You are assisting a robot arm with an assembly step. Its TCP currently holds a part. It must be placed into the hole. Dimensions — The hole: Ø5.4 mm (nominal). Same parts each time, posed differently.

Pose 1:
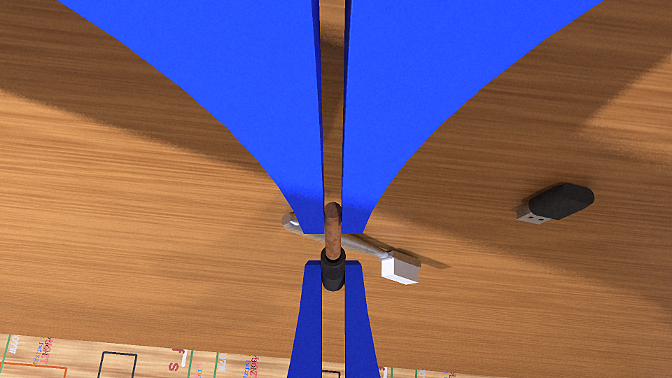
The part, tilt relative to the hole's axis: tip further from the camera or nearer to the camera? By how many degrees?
0 deg
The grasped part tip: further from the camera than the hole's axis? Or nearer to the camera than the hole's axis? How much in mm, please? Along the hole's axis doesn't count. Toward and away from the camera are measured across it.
0 mm
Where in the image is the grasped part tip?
[333, 252]
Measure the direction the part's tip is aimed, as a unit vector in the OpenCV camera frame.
[0.00, 0.44, 0.90]
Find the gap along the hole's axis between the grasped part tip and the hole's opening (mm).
3

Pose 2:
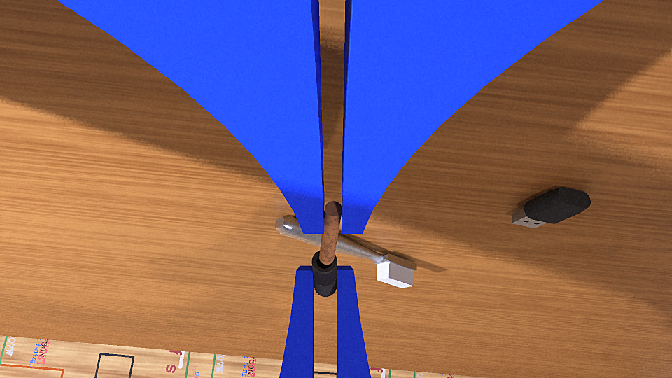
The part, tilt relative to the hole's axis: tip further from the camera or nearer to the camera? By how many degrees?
3 deg nearer
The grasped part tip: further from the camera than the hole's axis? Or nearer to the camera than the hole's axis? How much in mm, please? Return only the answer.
1 mm further
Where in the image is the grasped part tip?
[326, 257]
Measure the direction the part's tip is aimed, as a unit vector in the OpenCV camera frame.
[-0.06, 0.50, 0.86]
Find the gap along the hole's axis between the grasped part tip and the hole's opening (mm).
1

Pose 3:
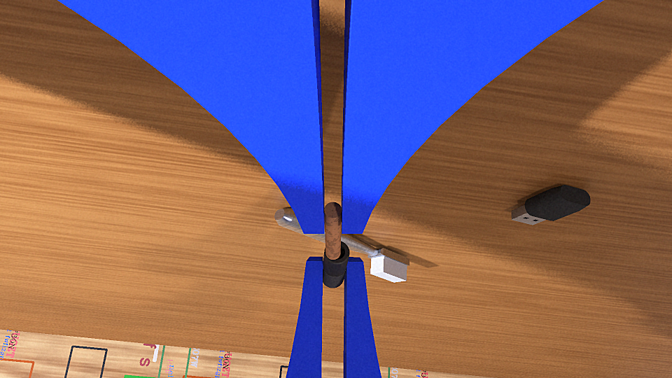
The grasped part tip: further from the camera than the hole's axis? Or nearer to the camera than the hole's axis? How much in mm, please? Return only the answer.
1 mm nearer
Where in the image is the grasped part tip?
[333, 252]
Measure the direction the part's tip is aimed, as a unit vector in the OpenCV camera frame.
[0.00, 0.44, 0.90]
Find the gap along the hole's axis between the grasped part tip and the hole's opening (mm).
0

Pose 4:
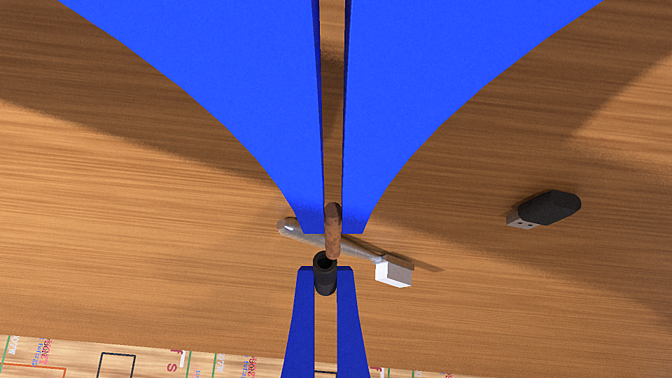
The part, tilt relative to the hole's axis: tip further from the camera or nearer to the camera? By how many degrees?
0 deg
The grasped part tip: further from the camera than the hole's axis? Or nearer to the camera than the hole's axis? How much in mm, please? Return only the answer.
0 mm
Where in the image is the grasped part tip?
[332, 252]
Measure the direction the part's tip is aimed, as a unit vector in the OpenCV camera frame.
[0.00, 0.44, 0.90]
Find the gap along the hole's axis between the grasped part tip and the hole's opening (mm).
9

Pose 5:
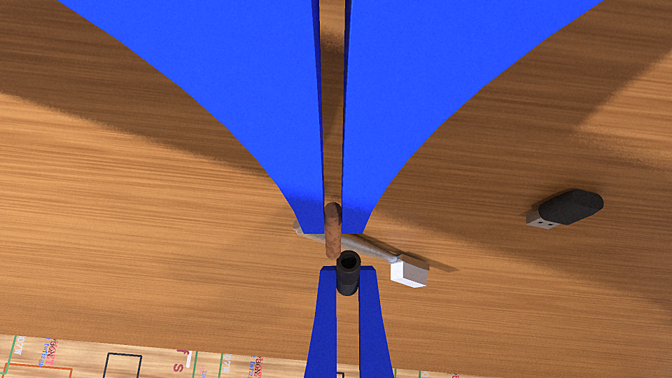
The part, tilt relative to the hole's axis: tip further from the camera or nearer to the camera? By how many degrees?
0 deg
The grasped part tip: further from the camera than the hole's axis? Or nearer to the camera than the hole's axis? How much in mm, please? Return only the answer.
0 mm
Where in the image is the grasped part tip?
[333, 252]
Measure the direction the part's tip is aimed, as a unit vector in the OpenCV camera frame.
[0.00, 0.44, 0.90]
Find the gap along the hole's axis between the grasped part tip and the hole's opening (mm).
7

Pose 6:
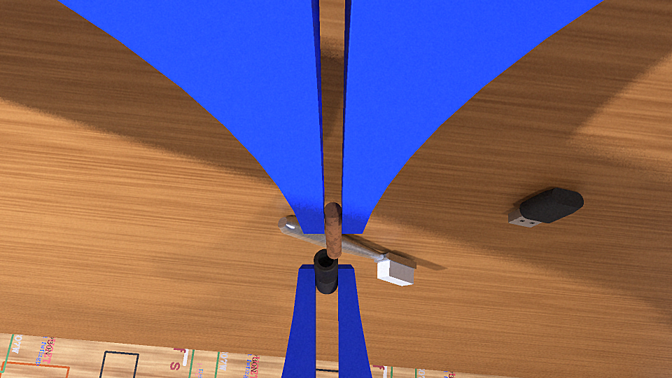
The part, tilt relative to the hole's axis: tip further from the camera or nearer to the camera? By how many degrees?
0 deg
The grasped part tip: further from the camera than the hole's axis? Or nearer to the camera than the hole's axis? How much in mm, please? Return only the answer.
0 mm
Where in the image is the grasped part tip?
[334, 252]
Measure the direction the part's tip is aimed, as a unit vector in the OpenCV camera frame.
[0.01, 0.44, 0.90]
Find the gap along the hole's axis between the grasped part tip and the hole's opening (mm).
8
